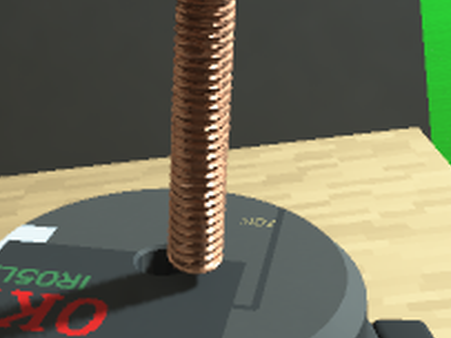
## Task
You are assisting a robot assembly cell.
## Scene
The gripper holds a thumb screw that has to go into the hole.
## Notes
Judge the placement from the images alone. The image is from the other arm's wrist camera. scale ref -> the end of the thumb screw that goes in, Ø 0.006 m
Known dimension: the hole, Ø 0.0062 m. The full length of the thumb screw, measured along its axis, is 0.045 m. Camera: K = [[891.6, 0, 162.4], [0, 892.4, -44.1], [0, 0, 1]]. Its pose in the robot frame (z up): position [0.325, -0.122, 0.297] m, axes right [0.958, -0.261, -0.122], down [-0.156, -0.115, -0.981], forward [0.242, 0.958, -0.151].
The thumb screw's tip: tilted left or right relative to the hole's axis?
Left
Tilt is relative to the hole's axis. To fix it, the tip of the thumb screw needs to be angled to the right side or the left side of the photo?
It needs to be angled to the right side.
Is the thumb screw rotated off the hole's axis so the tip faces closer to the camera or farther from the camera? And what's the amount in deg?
9 degrees farther
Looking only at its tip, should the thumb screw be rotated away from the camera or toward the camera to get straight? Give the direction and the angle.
Toward the camera, 9°
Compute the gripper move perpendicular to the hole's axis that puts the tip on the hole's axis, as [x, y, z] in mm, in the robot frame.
[-2.3, 4.2, 0.3]
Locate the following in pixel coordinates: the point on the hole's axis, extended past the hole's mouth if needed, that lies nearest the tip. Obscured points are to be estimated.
(163, 243)
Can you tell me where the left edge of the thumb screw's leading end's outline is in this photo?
(167, 257)
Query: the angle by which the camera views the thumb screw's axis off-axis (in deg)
53
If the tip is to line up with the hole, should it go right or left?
Left
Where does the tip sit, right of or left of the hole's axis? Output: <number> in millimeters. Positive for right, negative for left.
3
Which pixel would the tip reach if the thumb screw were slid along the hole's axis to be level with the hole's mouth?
(195, 274)
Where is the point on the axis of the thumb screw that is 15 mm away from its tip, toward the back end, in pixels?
(200, 133)
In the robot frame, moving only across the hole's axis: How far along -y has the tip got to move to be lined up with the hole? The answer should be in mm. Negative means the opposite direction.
-4
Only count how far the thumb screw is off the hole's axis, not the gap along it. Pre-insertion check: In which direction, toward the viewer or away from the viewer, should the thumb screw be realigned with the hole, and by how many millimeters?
Away from the viewer, 3 mm
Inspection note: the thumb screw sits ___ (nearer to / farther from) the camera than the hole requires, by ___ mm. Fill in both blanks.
Nearer to, 3 mm
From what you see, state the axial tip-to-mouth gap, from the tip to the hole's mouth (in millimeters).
2
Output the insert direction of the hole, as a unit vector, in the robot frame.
[-0.08, 0.04, -1.00]
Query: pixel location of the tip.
(194, 257)
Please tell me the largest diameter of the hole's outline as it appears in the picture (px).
56
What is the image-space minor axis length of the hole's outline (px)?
28
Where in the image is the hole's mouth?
(164, 259)
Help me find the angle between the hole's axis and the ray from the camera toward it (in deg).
62
